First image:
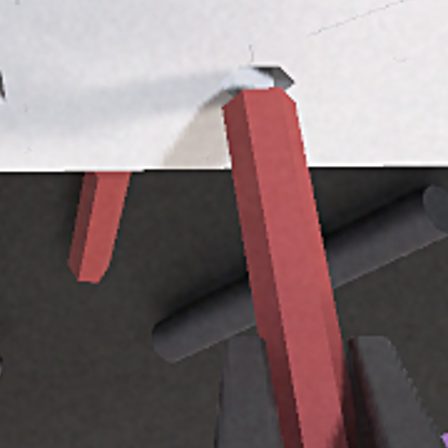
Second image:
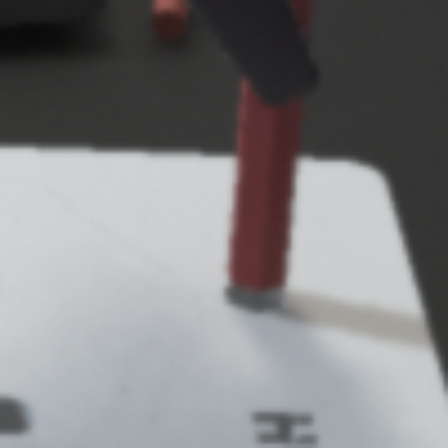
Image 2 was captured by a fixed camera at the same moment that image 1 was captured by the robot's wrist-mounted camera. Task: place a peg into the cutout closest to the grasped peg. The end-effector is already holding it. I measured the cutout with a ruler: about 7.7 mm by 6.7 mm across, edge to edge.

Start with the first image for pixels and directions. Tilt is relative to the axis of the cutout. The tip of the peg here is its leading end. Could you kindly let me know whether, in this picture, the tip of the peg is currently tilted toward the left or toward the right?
The tip is tilted toward the left.
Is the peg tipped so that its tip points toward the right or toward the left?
Its tip points toward the left.
